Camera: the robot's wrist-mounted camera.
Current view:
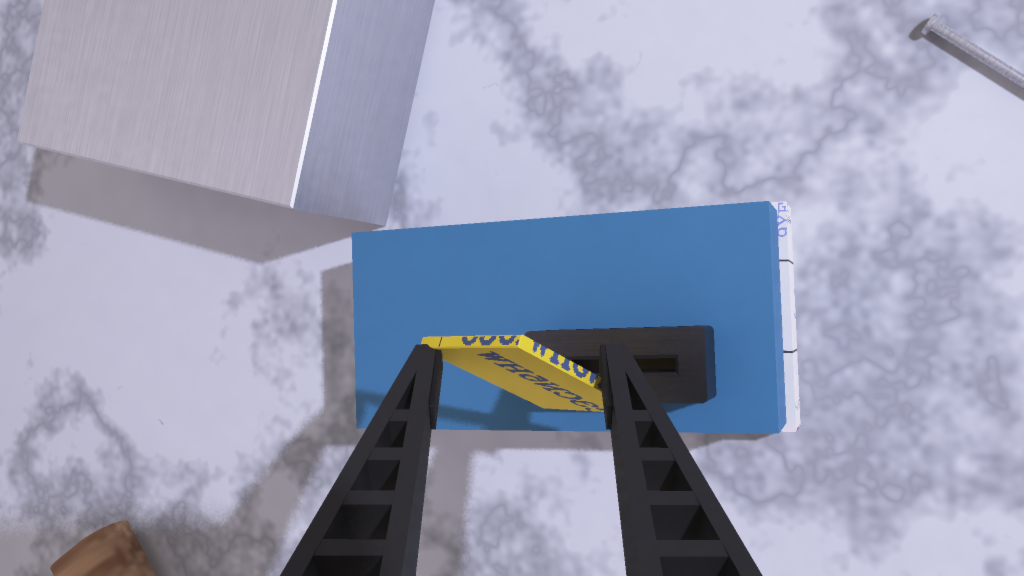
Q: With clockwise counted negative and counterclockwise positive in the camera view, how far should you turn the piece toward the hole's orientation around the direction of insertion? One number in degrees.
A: +5°

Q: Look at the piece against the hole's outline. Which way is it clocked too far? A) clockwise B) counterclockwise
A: A

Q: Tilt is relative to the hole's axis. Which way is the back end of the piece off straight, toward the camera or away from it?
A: Away from the camera, by 19°.

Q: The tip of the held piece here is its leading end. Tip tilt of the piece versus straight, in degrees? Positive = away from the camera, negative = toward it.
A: -19°

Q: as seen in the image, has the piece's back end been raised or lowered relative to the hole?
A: it's been raised.

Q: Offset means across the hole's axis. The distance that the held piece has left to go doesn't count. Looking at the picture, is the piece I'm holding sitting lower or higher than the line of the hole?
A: lower

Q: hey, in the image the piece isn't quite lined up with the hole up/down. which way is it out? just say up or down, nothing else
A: down
